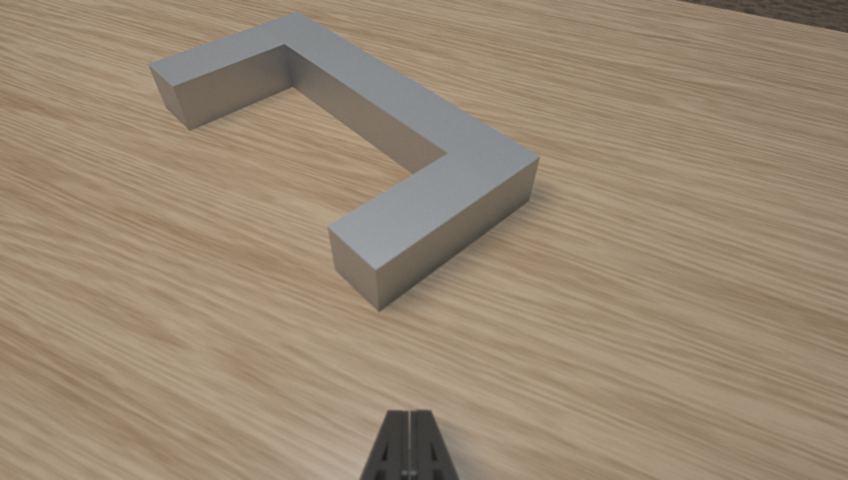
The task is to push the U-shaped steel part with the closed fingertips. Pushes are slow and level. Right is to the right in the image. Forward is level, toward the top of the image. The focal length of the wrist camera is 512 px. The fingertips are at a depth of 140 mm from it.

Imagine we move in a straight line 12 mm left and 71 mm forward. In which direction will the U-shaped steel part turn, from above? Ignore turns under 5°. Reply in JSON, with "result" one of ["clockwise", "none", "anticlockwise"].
{"result": "none"}
